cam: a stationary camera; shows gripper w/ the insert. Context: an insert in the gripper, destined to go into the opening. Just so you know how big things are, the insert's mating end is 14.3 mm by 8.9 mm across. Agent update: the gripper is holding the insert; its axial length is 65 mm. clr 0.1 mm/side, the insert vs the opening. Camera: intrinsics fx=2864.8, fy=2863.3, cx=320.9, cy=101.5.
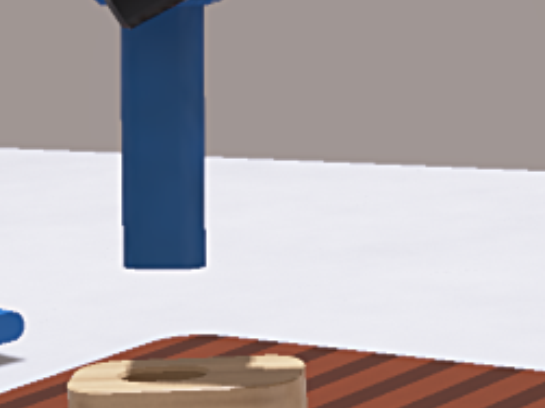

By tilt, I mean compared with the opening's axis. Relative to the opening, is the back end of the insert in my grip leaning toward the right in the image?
Yes
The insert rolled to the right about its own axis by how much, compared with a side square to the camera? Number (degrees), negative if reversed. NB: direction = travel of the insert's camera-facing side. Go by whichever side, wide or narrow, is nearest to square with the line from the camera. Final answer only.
-7.8
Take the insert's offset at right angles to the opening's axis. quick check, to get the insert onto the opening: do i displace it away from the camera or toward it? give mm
toward the camera, 5 mm
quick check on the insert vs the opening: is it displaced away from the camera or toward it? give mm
away from the camera, 5 mm
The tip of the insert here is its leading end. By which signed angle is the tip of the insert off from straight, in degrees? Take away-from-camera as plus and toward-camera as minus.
-4.0°
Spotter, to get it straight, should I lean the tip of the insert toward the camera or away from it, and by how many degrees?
Away from the camera, 4.0°
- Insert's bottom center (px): (164, 266)
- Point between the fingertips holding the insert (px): (127, 2)
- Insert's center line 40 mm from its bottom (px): (162, 31)
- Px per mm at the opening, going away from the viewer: 1.4
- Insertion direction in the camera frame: [0.06, 0.99, 0.14]
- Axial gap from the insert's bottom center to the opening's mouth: 0.018 m
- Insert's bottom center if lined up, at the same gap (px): (156, 272)
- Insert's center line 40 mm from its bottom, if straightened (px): (148, 33)
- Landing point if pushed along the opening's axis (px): (170, 366)
